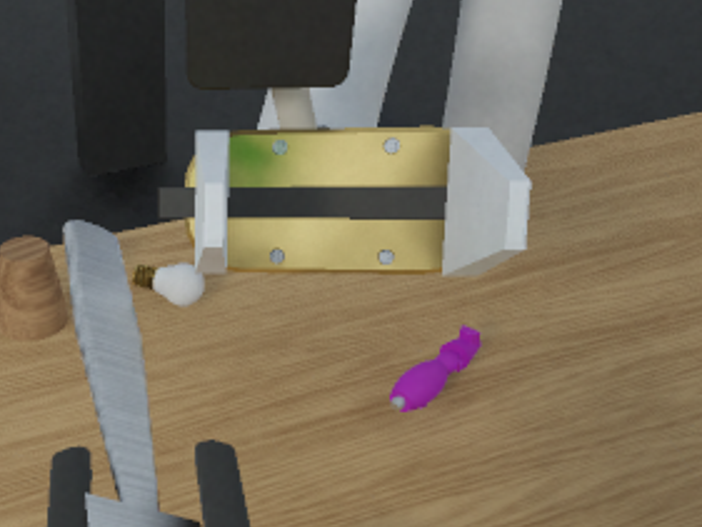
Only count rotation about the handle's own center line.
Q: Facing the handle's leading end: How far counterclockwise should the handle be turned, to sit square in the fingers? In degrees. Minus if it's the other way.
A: -27
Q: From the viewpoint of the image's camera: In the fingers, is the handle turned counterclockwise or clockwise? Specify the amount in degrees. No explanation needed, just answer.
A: clockwise, 27°
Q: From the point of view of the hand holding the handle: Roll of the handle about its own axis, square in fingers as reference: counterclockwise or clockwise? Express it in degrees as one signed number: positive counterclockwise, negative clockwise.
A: -27
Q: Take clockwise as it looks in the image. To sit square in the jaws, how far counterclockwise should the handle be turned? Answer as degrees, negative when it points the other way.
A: 27
